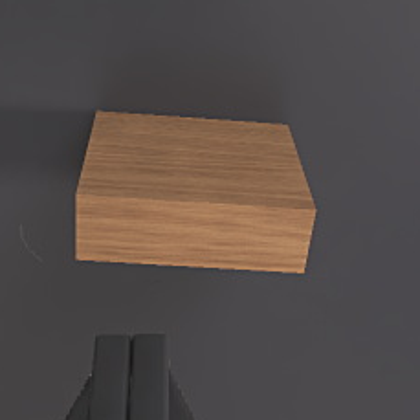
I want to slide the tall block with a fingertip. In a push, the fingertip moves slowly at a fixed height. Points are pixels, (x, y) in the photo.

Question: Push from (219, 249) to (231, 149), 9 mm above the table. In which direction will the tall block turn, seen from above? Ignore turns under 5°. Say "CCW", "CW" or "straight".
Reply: CCW
